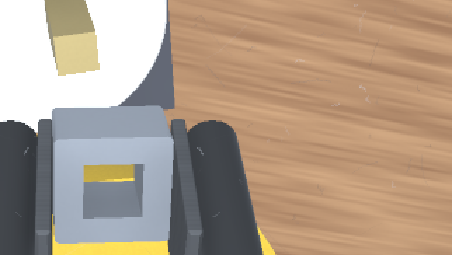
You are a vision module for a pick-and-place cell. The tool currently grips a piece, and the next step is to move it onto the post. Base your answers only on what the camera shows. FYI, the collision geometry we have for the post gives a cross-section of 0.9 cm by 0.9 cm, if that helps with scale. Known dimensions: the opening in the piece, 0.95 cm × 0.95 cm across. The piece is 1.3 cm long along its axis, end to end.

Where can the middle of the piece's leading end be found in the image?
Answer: (106, 156)

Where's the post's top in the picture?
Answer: (76, 54)

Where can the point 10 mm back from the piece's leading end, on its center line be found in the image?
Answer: (111, 183)

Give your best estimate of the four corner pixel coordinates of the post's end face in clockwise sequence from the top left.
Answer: (53, 37), (96, 31), (100, 70), (58, 76)

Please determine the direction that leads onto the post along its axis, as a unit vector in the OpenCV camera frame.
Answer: [-0.10, -0.44, 0.89]

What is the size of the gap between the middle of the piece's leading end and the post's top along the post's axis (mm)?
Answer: 45

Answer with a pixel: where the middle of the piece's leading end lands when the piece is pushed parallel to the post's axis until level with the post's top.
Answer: (76, 53)

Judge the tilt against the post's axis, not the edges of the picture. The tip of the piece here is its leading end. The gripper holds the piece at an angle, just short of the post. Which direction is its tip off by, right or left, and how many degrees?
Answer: Right, 2 degrees

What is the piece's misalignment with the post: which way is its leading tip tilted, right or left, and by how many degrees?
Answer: Right, 2 degrees

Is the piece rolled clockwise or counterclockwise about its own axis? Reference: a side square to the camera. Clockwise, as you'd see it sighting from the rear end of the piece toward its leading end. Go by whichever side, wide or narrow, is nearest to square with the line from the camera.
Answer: Clockwise

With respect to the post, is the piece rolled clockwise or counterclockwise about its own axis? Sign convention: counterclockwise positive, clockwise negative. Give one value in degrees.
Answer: -6

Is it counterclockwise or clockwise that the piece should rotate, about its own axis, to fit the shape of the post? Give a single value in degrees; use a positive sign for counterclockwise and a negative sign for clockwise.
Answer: 6
